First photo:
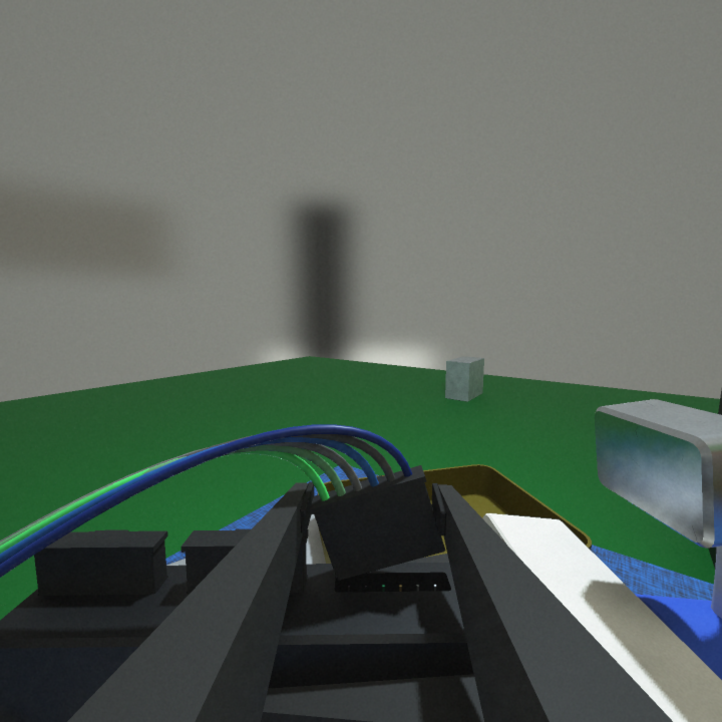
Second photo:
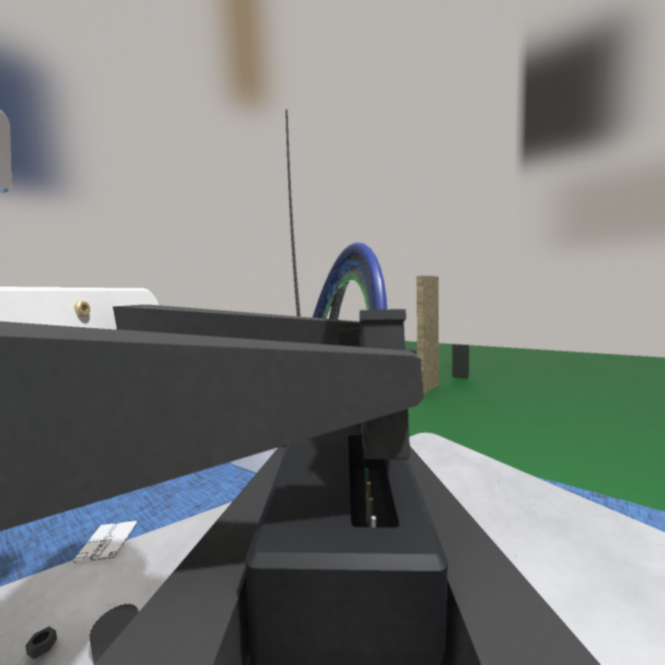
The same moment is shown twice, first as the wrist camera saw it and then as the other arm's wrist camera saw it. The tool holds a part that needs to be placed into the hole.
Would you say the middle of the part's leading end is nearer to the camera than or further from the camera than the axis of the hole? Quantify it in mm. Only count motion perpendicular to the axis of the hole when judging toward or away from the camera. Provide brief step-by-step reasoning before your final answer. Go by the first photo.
The first photo: leading end at (390, 558), hole at (392, 581)
The second photo: leading end at (380, 443), hole at (367, 470)
Let g be the gap along the axis, d the offset away from the first photo's camera, and s the offset to the right in the first photo
s ≈ -0.6 mm
In the first photo it looks 7.0 mm out along the axis: 0.79 g + 0.61 d = 7.0
In the second photo it looks 3.0 mm across the axis (right is positive): 1.0 d - 0.02 s = 3.0
Solving: g = 6.6 mm, d = 3.0 mm
Final answer: Further, 3.0 mm

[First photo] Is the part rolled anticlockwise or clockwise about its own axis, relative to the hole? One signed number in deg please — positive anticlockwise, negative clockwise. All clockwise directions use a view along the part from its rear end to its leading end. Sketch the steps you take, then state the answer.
Across its leading end, its midline runs from (338, 572) to (443, 543)
Matched to the hole, that would run from (337, 574) to (443, 542)
So it's rolled about 2° clockwise
Final answer: -2

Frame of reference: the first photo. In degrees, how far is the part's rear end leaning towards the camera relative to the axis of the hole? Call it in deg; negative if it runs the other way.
2

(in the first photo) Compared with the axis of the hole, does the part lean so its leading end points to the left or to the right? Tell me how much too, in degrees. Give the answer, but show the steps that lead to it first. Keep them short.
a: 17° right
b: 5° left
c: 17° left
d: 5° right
Leading end at (390, 558)
20 mm back along its center line: (373, 507)
If it were straight, that would be at (390, 504)
The difference has a component of 17.1 px to the left
At about 2.89 px/mm, that's 17.1 / 2.89 = 5.9 mm
Its rear end leans asin(5.9 / 20) = 17° that way, so its leading end points to the right
Final answer: a

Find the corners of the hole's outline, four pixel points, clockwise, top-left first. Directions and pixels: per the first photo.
(335, 573), (445, 572), (452, 590), (334, 592)

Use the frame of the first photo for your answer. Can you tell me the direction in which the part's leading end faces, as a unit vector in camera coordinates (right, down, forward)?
[0.30, 0.95, 0.11]

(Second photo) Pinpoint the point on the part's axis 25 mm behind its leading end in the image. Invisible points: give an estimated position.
(377, 340)

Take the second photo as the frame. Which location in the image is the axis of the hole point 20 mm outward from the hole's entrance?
(367, 389)

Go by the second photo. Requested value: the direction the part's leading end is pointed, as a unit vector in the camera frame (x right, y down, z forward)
[0.01, 0.98, -0.18]

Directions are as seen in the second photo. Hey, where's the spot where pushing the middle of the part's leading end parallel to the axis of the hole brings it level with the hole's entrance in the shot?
(380, 469)

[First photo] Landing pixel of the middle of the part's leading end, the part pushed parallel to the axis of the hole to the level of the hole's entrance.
(390, 575)
